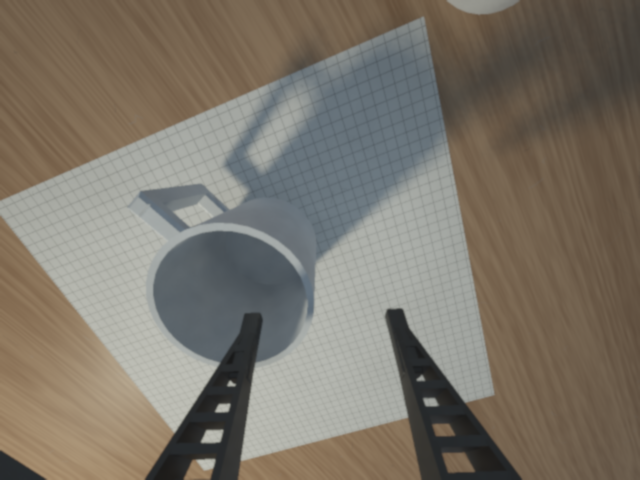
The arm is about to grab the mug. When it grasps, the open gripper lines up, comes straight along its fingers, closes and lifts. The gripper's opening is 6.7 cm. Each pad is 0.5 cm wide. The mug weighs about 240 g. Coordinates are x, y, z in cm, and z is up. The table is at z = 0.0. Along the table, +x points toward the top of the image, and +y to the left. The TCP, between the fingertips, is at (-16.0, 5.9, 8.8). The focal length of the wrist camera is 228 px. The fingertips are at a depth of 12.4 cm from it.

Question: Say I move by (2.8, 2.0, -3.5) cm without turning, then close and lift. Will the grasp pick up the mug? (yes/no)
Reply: yes

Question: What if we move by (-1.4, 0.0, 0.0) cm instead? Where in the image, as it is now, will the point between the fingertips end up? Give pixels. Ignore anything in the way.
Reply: (323, 335)

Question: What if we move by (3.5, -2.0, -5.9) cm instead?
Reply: (349, 225)

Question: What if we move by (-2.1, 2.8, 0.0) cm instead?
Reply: (274, 345)

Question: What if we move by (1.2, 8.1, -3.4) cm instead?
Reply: (202, 267)

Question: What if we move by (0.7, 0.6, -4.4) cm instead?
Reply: (313, 269)

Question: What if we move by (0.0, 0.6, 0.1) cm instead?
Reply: (312, 315)

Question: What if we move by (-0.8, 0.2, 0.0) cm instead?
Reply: (320, 326)

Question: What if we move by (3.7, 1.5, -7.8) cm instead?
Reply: (303, 218)
